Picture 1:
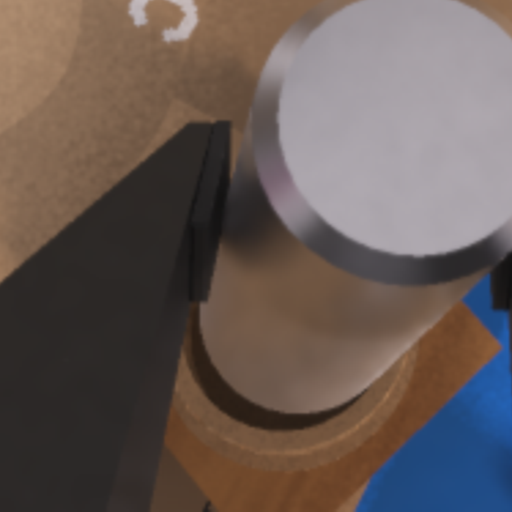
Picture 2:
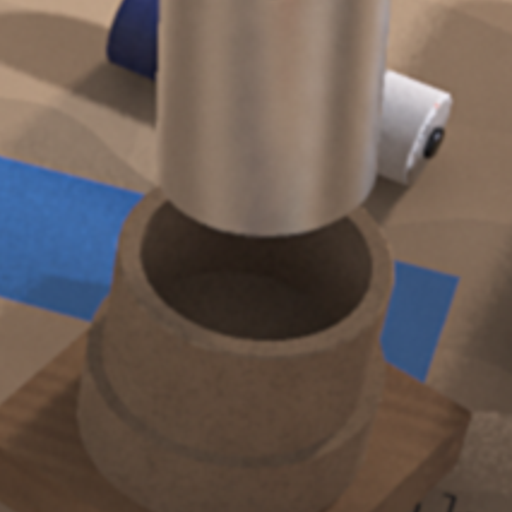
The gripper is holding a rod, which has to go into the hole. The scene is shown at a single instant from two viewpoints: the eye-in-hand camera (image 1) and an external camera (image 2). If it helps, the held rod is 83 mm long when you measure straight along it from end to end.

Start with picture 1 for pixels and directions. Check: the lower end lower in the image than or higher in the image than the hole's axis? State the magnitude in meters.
0.0002 m higher

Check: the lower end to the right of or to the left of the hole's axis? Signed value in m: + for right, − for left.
+0.0019

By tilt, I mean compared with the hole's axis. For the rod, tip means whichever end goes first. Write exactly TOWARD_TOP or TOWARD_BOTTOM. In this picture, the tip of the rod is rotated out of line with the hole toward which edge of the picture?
TOWARD_BOTTOM

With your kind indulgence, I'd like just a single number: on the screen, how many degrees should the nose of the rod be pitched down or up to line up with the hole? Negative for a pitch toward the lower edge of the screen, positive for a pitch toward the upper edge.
+5°

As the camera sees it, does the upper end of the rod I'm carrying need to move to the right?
No

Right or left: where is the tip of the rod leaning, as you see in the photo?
left

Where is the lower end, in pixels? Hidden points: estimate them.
(302, 308)

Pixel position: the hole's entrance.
(289, 319)

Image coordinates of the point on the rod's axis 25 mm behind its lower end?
(326, 268)

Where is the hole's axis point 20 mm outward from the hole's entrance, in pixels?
(286, 302)

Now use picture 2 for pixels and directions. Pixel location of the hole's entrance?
(255, 257)

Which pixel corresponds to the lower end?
(264, 180)

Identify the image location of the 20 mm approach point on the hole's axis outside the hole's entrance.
(279, 140)

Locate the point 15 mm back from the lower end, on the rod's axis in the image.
(270, 80)

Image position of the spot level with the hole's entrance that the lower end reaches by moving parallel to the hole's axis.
(251, 247)

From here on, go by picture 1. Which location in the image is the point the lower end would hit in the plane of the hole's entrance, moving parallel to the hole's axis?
(302, 317)

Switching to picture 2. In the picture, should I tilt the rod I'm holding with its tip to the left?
Yes

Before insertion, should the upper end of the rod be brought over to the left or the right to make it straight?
right
